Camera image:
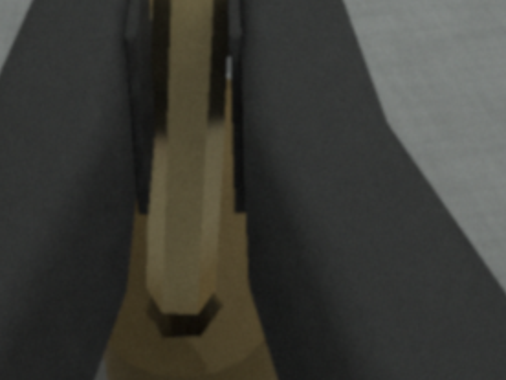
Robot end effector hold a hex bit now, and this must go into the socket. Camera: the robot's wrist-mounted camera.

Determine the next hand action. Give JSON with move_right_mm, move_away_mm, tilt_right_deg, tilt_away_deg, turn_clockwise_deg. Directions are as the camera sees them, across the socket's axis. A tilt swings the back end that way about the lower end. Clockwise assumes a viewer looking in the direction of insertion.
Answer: {"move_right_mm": 0.1, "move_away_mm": 1.1, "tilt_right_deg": -6, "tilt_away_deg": 0, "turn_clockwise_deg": 0}
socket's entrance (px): [183, 307]
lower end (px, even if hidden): [180, 291]
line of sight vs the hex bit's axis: 42 deg
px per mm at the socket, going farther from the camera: 6.6
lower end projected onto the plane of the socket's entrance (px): [183, 314]
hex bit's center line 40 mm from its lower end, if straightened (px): [155, 19]
